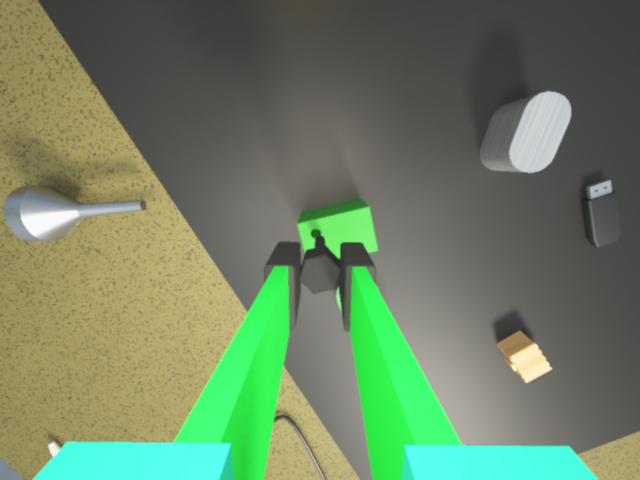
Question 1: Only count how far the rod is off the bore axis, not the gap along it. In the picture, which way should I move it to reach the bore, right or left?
left
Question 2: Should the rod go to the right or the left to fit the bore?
It should go to the left.
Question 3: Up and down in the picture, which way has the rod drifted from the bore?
Down
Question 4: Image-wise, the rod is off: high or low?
Low
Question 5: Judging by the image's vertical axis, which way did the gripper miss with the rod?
Down
